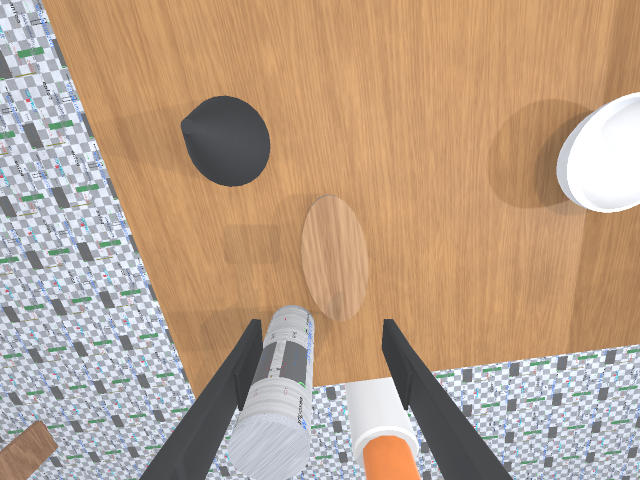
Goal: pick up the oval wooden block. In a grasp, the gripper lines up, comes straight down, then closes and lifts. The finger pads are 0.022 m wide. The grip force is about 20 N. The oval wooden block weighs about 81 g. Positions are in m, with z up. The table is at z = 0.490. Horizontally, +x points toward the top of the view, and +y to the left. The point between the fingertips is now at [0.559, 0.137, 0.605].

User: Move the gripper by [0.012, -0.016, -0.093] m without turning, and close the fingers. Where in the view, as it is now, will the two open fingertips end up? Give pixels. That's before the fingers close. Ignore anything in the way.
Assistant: [299, 264] and [374, 264]

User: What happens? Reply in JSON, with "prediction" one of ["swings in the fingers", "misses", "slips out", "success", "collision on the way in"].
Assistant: {"prediction": "misses"}

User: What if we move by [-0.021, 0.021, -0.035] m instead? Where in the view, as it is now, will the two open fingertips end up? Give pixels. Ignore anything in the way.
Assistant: [249, 327] and [343, 327]

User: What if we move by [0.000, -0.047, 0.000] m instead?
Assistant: [335, 334] and [454, 333]

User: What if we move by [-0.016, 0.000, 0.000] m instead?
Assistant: [263, 354] and [380, 354]
